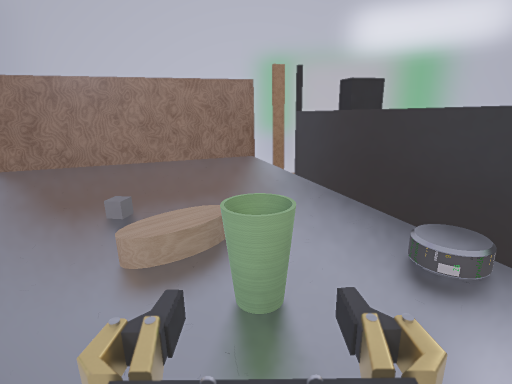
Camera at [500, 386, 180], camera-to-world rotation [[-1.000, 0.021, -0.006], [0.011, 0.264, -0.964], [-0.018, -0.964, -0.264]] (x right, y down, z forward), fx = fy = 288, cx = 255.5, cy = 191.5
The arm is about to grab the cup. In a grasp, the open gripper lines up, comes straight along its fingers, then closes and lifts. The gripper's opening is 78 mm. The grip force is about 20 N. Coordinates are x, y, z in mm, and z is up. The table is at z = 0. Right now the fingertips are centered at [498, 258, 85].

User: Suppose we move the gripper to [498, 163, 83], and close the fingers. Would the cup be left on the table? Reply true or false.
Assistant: true
